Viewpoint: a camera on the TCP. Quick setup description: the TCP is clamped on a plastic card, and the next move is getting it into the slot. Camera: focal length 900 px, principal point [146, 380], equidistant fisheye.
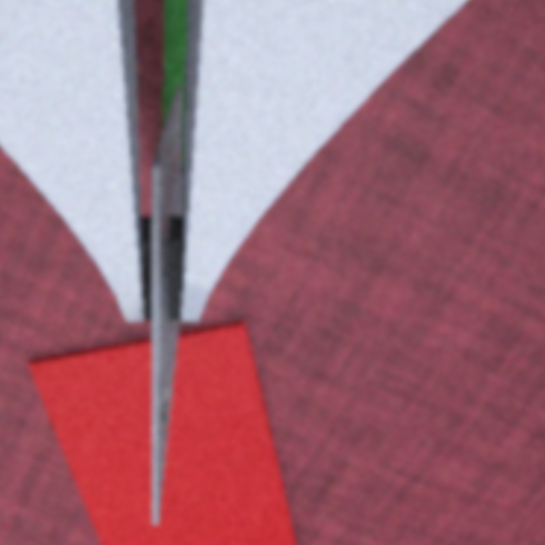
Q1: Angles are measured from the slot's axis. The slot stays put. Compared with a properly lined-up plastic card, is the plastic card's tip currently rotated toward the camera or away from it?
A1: The tip is rotated 9° away from the camera.
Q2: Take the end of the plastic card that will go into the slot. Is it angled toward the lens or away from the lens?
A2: Away from the lens
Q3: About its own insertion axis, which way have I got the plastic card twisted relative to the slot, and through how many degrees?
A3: Counterclockwise, through 2 degrees.
